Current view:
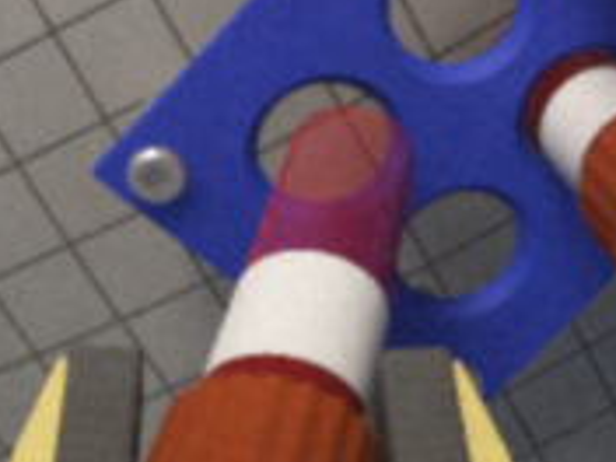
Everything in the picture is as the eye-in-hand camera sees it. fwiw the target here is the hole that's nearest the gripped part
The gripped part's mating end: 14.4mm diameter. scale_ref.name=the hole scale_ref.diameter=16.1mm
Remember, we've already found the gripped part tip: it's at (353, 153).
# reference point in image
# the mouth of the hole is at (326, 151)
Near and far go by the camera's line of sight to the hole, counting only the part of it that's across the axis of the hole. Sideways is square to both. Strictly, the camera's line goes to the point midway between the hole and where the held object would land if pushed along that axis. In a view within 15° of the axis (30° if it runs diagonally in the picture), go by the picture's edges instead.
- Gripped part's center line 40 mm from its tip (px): (282, 407)
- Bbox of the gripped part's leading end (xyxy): [297, 106, 409, 197]
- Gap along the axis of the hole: 4.2 mm
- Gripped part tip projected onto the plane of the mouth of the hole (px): (348, 140)

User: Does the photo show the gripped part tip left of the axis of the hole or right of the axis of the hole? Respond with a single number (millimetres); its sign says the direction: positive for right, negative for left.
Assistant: 2.8

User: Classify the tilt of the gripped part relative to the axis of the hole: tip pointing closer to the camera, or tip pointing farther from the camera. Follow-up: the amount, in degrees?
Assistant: Closer, 7 degrees

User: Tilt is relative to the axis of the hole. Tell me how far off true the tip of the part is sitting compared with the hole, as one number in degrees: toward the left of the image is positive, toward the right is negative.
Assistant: -20°

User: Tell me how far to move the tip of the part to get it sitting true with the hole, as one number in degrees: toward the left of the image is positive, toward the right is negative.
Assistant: 20°
